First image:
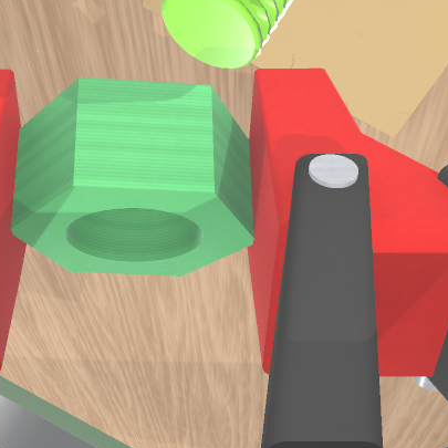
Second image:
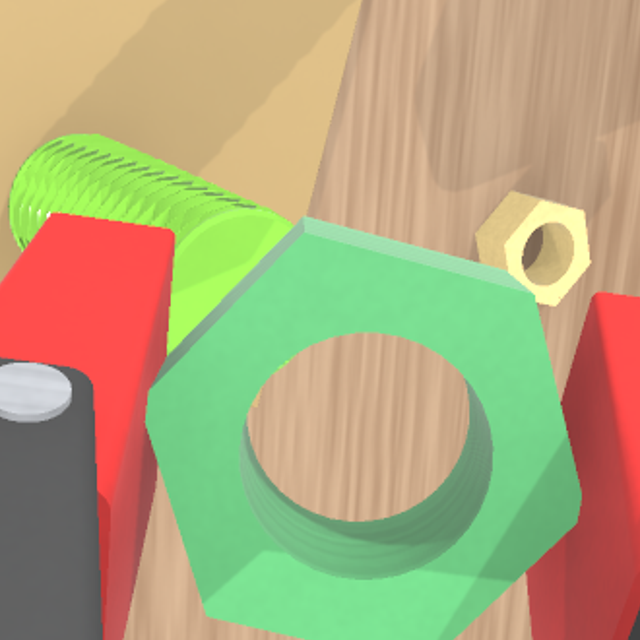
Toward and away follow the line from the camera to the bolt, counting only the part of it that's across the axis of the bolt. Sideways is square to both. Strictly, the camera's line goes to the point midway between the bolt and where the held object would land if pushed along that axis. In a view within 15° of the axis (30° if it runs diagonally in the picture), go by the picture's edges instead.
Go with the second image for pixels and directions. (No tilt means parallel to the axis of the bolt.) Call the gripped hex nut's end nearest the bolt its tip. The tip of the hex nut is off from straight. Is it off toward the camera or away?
away
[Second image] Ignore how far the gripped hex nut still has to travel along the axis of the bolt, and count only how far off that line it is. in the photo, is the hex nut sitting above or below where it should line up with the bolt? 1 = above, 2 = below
2
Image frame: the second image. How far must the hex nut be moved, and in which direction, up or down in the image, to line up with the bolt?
3 mm up
